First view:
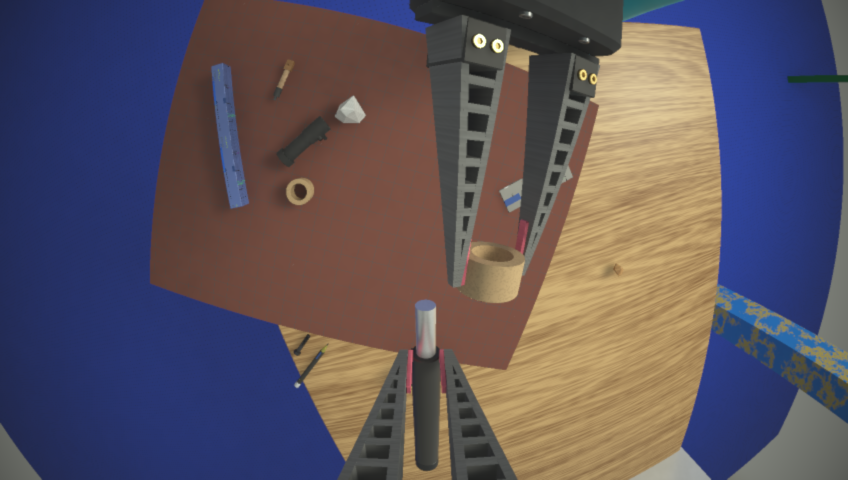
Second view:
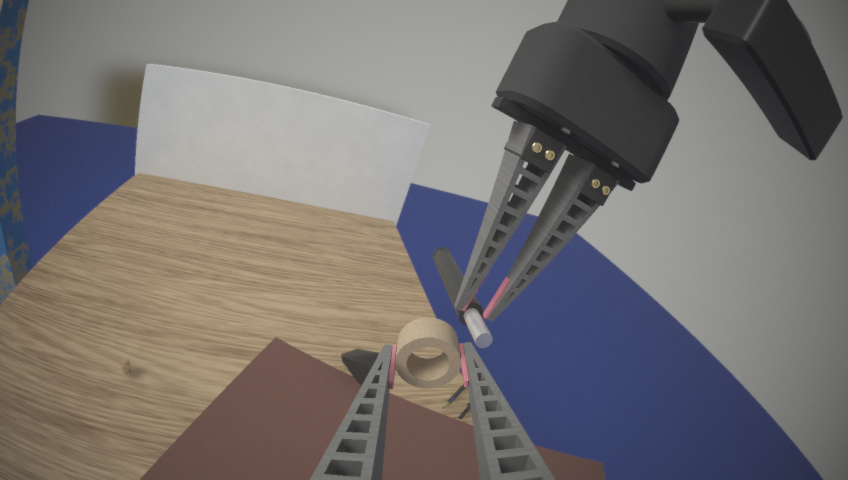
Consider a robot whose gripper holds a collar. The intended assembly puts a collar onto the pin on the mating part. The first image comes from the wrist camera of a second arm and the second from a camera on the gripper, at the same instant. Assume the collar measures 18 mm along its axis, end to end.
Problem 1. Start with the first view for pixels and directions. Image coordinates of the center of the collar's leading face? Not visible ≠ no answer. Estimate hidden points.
(486, 287)
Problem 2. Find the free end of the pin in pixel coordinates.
(425, 305)
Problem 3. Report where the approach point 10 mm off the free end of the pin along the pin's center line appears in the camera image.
(425, 287)
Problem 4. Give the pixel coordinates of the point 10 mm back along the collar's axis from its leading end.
(490, 269)
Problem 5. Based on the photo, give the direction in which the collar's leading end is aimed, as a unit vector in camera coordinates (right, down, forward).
[-0.09, 0.94, 0.33]
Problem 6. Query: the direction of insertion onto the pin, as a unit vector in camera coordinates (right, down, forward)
[0.01, 0.92, 0.39]
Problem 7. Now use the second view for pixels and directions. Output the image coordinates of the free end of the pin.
(484, 340)
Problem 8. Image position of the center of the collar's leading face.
(427, 342)
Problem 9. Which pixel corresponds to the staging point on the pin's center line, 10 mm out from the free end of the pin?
(489, 350)
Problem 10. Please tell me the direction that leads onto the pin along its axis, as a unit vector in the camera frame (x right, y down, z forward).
[-0.12, -0.30, 0.95]
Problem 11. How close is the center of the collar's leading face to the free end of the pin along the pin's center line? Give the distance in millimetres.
3.3 mm
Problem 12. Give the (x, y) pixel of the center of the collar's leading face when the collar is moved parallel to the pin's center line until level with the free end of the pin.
(426, 339)
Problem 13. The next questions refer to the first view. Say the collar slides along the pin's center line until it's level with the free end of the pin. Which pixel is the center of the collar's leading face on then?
(486, 293)
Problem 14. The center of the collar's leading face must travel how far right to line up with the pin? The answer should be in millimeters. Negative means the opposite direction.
-29.0
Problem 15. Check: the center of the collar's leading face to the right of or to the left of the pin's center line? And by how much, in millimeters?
29.0 mm right
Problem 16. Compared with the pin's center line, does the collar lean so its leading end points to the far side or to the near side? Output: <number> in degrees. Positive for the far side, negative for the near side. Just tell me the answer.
-4
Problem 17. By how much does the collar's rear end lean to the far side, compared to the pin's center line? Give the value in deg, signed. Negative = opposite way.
4
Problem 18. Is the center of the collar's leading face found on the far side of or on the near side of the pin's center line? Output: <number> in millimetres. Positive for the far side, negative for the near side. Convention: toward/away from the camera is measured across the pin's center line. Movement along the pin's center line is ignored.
12.9
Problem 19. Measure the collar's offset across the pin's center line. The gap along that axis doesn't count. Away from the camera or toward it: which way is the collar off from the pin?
away
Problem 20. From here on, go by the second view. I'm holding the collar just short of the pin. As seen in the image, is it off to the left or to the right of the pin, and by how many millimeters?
To the left, 28.5 mm
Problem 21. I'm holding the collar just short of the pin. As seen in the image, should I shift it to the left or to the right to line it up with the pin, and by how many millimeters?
To the right, 28.5 mm
